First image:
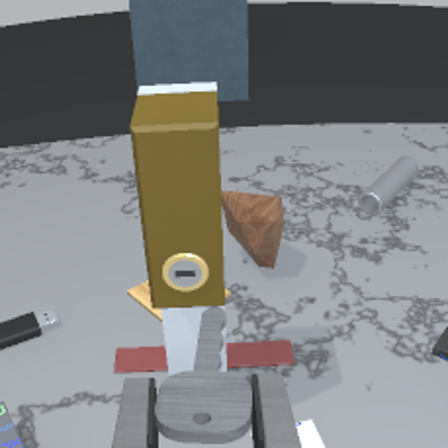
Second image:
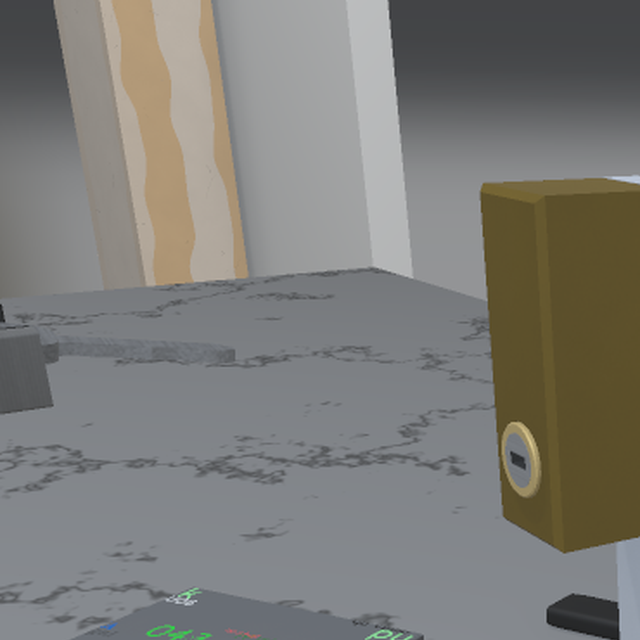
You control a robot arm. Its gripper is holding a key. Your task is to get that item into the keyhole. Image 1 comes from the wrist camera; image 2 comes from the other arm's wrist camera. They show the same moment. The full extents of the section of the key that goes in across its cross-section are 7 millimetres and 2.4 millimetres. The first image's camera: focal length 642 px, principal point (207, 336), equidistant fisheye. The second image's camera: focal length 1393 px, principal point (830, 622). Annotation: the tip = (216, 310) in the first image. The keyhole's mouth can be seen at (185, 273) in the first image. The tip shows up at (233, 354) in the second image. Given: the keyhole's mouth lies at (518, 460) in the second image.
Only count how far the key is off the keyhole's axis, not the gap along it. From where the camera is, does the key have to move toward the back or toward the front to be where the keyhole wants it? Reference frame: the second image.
back
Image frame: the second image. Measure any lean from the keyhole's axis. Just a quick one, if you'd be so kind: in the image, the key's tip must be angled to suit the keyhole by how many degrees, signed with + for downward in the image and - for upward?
-9°
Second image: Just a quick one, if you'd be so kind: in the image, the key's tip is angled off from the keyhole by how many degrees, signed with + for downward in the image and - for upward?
+9°
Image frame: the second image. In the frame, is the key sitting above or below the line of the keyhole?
Above
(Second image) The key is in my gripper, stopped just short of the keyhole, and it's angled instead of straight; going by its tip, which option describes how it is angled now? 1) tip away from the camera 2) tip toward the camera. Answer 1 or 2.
2
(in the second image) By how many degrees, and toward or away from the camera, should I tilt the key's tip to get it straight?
2 degrees, away from the camera.
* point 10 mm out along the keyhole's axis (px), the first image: (184, 289)
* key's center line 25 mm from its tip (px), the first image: (209, 364)
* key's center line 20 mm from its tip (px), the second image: (118, 348)
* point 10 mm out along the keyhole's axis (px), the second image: (478, 467)
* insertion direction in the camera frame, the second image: [0.79, -0.22, 0.58]
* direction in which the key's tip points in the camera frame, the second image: [0.82, -0.06, 0.57]
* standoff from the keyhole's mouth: 64 mm
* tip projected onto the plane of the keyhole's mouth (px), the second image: (533, 322)
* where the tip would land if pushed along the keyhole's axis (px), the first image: (212, 195)
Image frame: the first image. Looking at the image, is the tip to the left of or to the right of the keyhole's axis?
right
